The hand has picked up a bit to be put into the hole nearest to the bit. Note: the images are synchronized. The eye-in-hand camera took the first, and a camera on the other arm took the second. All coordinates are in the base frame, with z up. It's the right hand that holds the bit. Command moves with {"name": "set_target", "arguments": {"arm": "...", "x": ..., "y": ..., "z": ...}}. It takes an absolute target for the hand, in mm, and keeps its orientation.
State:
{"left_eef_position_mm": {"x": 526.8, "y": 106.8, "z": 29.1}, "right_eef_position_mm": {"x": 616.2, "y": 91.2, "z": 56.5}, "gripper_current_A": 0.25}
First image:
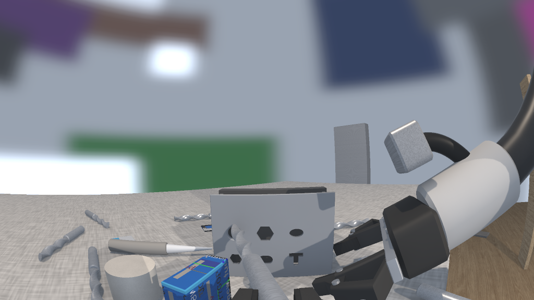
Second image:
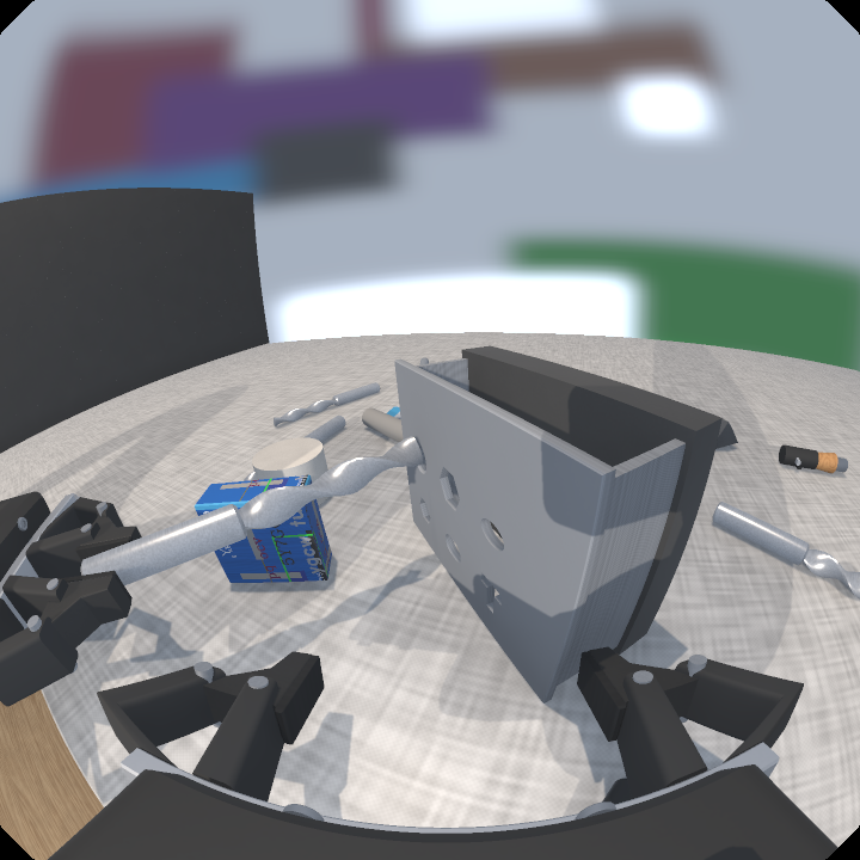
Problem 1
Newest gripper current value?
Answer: 0.25 A
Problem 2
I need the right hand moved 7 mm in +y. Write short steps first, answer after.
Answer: Now at {"x": 616.2, "y": 91.2, "z": 56.5}
Move by {"x": 0.0, "y": 7.0, "z": 0.0}
x: 616.2 + 0.0 = 616.2
y: 91.2 + 7.0 = 98.2
z: 56.5 + 0.0 = 56.5
Answer: {"name": "set_target", "arguments": {"arm": "right", "x": 616.2, "y": 98.2, "z": 56.5}}
